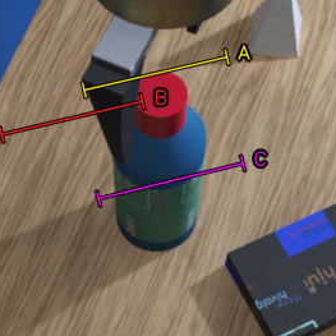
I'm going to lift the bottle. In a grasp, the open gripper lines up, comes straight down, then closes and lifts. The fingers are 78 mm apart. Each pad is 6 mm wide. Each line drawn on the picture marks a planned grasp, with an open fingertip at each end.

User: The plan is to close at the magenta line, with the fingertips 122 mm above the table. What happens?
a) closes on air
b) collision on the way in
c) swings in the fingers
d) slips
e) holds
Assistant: a
